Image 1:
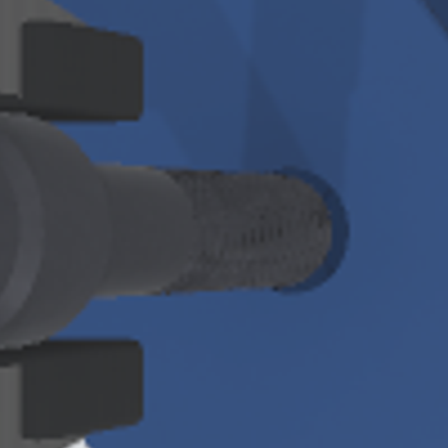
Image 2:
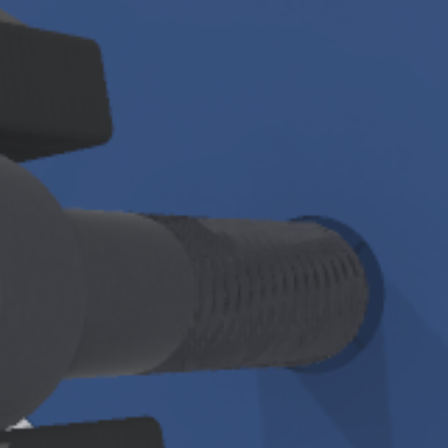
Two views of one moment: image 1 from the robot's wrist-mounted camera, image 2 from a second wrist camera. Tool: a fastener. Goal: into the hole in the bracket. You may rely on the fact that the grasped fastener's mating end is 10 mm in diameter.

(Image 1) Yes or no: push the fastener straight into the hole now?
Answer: Yes. It's lined up and straight, so guide it straight in.
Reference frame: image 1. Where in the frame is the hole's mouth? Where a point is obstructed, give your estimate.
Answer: (290, 231)
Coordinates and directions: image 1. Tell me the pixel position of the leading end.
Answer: (282, 231)
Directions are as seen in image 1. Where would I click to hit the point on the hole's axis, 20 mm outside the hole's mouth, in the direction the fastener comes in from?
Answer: (180, 231)
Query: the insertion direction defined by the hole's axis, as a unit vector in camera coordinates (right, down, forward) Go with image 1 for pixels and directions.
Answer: [0.25, -0.01, 0.97]
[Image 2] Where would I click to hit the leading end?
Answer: (305, 294)
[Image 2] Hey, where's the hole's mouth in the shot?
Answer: (311, 294)
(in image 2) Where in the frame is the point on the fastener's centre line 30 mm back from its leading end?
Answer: (76, 293)
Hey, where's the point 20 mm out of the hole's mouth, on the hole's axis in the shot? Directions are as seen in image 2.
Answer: (170, 293)
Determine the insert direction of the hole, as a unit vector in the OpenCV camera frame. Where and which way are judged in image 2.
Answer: [0.25, 0.00, 0.97]
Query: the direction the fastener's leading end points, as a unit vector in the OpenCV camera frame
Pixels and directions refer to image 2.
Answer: [0.25, 0.00, 0.97]
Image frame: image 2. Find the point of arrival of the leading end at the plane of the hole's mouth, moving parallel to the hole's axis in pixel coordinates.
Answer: (313, 294)
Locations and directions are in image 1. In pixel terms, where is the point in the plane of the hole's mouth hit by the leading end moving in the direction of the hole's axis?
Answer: (288, 231)
